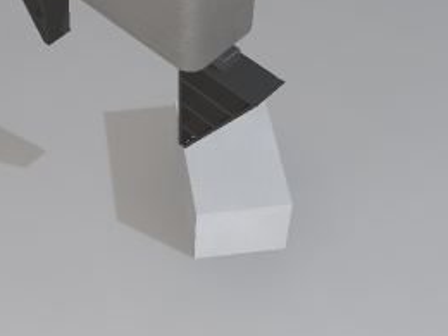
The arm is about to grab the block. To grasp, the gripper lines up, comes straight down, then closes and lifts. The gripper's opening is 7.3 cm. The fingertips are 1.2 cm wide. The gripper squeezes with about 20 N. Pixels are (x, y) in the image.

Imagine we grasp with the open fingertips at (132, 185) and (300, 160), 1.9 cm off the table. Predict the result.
It's held firmly, and lifts cleanly.
